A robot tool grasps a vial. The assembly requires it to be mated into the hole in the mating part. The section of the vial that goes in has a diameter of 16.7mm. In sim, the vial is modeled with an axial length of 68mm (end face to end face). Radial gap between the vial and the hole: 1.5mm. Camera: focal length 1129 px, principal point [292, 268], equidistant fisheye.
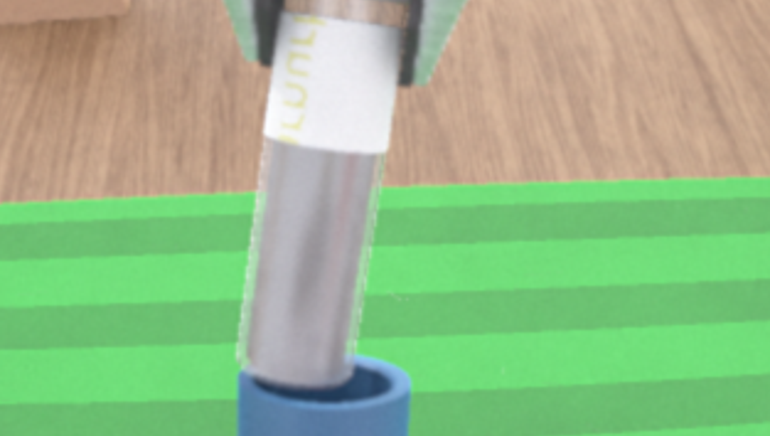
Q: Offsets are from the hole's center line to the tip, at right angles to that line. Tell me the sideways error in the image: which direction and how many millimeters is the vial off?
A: Left, 4.5 mm
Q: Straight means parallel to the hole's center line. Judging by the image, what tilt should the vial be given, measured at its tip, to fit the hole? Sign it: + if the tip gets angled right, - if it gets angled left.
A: 6°
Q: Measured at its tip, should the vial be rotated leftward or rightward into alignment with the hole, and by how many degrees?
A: Rightward, 6°
